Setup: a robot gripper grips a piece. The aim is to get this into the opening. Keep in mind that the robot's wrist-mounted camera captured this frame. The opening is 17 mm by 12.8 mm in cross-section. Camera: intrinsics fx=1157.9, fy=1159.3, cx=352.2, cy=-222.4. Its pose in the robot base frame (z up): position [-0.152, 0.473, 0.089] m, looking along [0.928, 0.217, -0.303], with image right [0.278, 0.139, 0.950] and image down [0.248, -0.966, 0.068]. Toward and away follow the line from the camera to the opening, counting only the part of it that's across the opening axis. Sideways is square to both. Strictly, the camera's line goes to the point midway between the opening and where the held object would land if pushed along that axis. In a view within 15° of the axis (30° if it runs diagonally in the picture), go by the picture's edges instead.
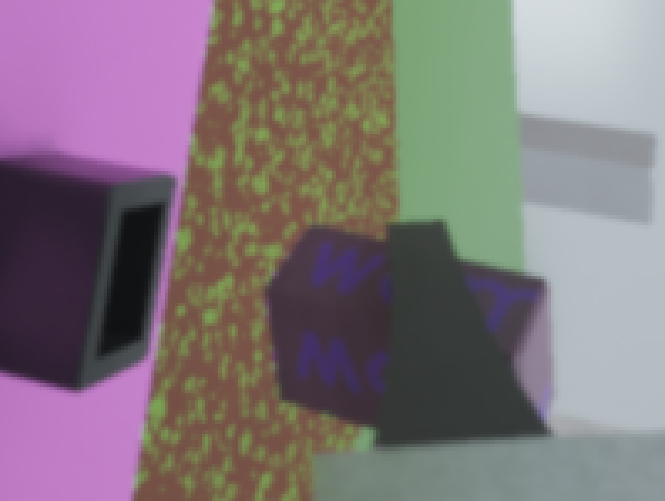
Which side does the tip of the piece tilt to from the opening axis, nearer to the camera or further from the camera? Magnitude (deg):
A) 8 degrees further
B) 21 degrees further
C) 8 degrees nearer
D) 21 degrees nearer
A
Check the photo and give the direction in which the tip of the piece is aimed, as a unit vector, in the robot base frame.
[0.14, 0.01, -0.99]
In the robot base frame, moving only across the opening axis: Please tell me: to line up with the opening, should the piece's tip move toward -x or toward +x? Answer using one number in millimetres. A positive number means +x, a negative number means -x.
-1
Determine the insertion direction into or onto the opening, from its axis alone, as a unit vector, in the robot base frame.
[0.00, 0.00, -1.00]
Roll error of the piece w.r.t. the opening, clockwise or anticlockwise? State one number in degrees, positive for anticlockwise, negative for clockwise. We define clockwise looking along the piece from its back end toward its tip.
32
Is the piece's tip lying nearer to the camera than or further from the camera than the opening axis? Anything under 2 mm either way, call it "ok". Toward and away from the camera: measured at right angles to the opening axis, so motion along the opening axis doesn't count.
ok
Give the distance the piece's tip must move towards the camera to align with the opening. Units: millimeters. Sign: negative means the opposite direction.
1
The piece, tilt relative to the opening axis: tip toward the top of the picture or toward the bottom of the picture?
up
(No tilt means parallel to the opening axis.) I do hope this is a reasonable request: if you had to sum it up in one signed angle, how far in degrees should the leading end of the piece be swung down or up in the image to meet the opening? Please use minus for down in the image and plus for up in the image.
-2°
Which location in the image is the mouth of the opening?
x=132, y=276
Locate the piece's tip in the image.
x=291, y=308
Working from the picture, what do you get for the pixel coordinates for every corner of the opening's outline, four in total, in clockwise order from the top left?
x=121, y=210, x=166, y=200, x=143, y=339, x=94, y=361
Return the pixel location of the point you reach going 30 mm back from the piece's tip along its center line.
x=535, y=376
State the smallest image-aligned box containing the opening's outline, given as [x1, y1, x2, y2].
[94, 200, 166, 361]
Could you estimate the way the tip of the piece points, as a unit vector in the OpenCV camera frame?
[-0.90, -0.04, 0.43]
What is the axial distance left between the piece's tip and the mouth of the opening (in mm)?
21 mm
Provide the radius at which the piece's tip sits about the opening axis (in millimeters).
1 mm
